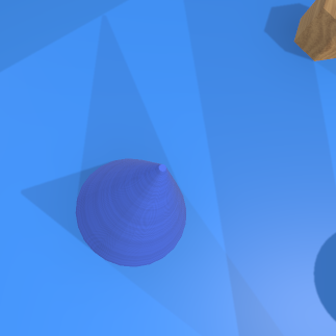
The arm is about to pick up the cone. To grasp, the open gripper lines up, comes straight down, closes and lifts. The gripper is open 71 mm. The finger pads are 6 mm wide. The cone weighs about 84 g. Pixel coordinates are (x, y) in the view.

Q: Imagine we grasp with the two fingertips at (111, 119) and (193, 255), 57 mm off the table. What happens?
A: It's held firmly, and lifts cleanly.
